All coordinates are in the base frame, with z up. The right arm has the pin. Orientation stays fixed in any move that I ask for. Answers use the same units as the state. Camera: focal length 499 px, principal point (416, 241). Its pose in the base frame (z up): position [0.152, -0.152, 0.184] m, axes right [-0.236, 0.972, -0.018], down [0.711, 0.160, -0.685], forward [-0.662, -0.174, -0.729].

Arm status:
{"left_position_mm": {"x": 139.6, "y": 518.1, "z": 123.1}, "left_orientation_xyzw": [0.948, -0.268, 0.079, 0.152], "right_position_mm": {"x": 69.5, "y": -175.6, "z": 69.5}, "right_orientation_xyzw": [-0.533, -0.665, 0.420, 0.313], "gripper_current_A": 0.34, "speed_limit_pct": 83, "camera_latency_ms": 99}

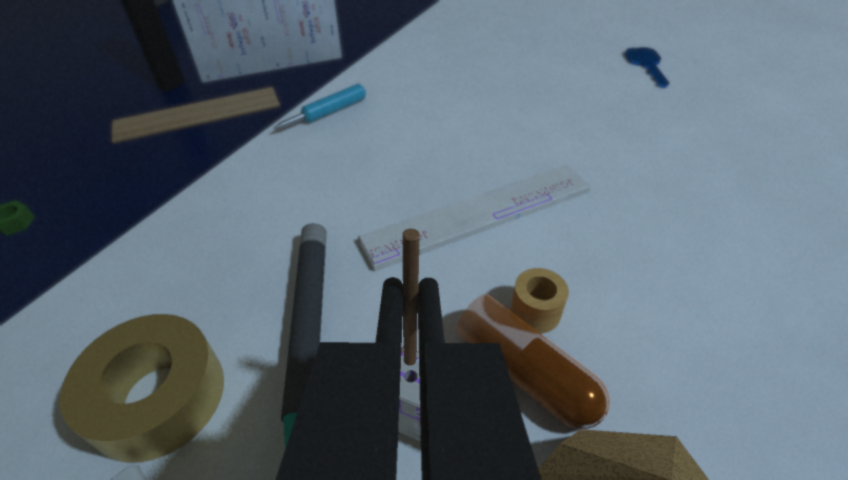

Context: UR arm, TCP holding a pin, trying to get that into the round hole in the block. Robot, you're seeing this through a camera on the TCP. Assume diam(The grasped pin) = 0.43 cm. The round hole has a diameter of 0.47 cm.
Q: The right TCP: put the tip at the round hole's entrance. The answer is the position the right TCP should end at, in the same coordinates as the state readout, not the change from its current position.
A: {"x": 69.5, "y": -175.6, "z": 59.0}
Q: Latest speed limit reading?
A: 83%
